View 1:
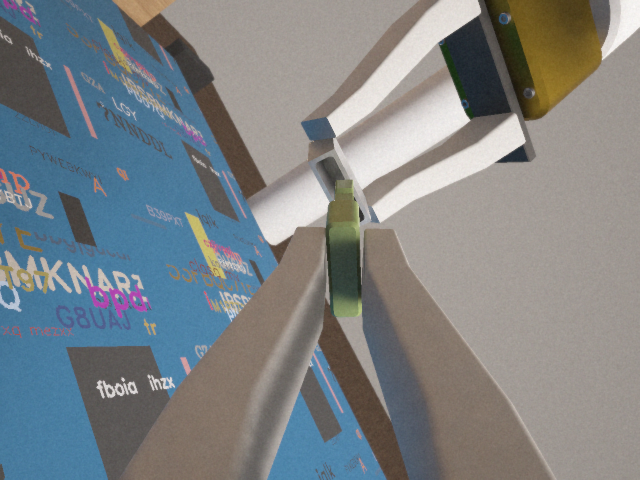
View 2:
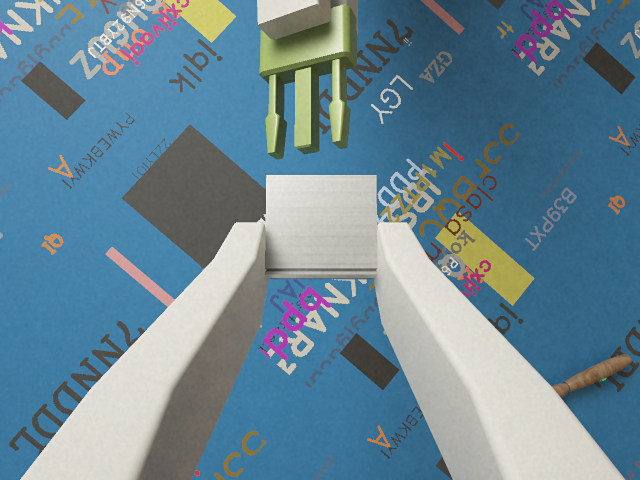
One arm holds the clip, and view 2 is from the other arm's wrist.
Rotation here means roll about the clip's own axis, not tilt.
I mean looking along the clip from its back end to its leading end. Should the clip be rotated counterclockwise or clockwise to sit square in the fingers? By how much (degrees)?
clockwise, 4 degrees

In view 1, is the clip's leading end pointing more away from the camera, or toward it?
away
